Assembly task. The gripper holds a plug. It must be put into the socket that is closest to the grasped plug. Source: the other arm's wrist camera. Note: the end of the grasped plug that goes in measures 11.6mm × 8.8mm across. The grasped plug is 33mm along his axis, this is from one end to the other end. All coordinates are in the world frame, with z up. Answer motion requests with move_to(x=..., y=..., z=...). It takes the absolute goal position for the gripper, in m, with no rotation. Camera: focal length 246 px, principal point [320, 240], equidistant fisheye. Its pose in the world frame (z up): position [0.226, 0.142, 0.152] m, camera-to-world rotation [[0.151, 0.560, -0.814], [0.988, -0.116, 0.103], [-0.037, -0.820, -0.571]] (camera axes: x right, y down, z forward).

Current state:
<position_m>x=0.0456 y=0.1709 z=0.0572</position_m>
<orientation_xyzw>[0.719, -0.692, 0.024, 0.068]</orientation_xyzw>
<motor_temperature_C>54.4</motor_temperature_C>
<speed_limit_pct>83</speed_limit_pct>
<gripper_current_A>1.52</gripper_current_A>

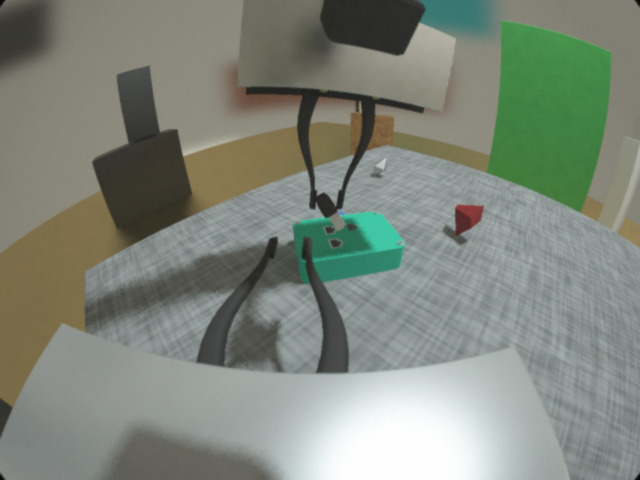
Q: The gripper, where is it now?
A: x=0.0456 y=0.1709 z=0.0572
